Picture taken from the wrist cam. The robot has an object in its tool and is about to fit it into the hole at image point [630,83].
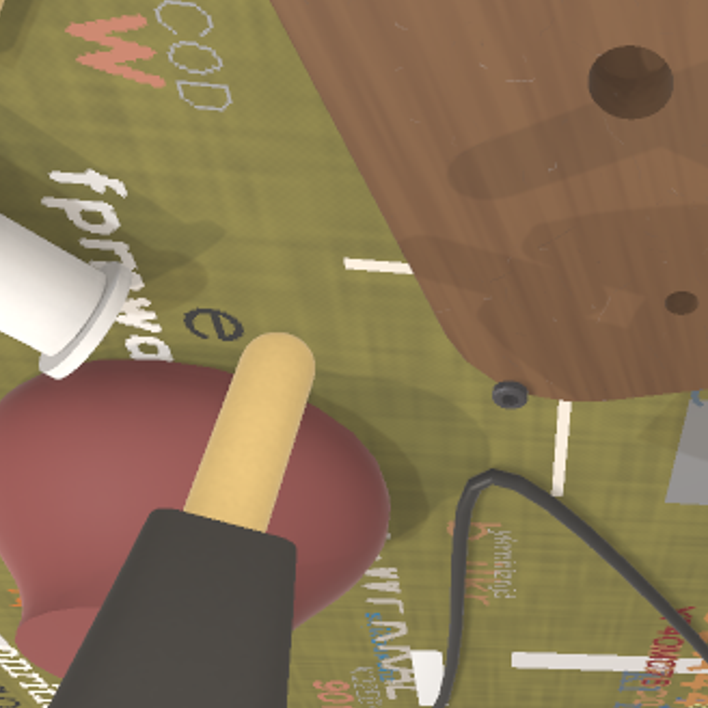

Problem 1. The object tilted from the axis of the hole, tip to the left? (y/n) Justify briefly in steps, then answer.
Tip at [286, 341]
20 mm back along its center line: [237, 484]
If it were straight, that would be at [247, 487]
The difference has a component of 10.2 px to the left
At about 10.29 px/mm, that's 10.2 / 10.29 = 1.0 mm
Its tail end leans asin(1.0 / 20) = 3° that way, so its tip points to the right
Final answer: No
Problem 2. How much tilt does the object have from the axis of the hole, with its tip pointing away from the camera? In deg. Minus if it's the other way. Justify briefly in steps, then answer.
If it were straight, the object would be seen about 52° from end-on
It's seen about 52° from end-on
Its tail end leans 52 - 52 = 0°
Final answer: 0
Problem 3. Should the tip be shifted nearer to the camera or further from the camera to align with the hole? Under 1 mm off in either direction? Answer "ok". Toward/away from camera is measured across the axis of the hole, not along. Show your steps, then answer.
Tip at [286, 341], hole at [630, 83]
Gap along the axis ≈ 19.0 mm
Pushed straight in, it lands at [317, 227]
Its miss has a component of 204.0 px further from the camera
Scale that way ≈ 6.54 px/mm
Offset = 204.0 / 6.54 = 31.2 mm
Final answer: Nearer
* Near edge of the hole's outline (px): [641, 47]
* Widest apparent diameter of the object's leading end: 34 px
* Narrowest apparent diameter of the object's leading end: 20 px
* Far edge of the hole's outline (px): [620, 118]
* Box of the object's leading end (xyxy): [270, 330, 303, 352]
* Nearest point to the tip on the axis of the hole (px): [629, 199]
